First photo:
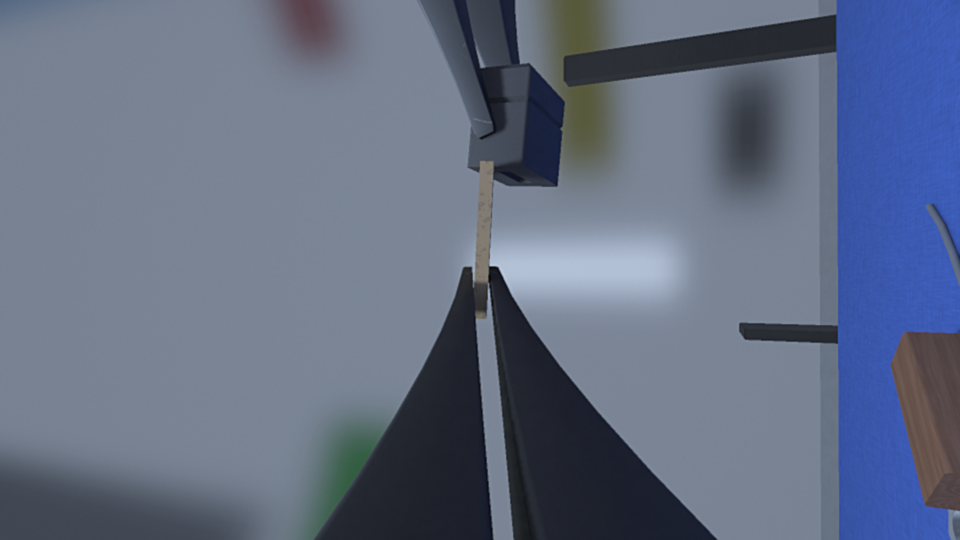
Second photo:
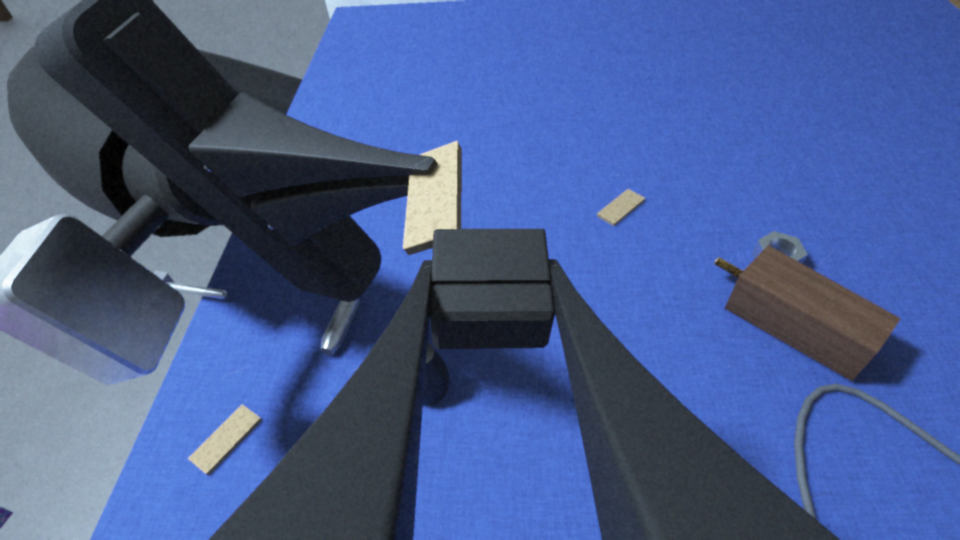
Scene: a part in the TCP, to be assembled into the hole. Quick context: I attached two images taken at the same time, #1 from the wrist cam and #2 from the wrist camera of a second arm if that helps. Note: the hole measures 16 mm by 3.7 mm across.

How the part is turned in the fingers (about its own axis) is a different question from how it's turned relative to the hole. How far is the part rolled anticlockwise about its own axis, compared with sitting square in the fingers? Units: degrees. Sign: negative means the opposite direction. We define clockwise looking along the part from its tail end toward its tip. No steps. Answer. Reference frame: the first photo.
3.9

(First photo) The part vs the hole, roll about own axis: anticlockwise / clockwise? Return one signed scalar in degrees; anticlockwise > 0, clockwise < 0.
-24.0

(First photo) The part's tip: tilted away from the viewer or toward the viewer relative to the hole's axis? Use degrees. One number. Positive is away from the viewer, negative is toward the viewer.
1.0

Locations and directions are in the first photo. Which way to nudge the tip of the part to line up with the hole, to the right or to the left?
Right

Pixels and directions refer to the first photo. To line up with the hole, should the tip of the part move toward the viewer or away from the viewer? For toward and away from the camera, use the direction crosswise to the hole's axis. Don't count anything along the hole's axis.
Away

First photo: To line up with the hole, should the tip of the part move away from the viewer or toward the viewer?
Away

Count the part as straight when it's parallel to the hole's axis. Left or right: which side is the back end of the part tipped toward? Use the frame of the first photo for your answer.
Right

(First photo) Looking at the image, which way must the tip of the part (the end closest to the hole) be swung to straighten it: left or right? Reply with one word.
right
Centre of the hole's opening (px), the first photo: (515, 177)
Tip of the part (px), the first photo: (487, 167)
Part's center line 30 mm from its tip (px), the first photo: (481, 287)
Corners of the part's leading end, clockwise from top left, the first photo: (480, 160), (493, 160), (493, 173), (481, 173)
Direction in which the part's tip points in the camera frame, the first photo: [0.05, -1.00, 0.02]
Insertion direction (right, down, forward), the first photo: [0.09, -1.00, 0.00]
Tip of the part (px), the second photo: (431, 244)
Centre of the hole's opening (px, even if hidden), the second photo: (488, 248)
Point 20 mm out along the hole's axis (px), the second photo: (486, 194)
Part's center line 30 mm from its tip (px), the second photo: (435, 168)
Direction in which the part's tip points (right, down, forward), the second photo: [0.02, 0.77, -0.63]
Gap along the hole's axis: 0 mm
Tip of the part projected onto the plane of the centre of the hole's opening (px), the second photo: (431, 245)
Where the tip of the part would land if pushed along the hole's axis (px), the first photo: (487, 166)

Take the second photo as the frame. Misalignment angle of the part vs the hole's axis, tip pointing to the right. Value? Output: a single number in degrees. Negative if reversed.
0.0
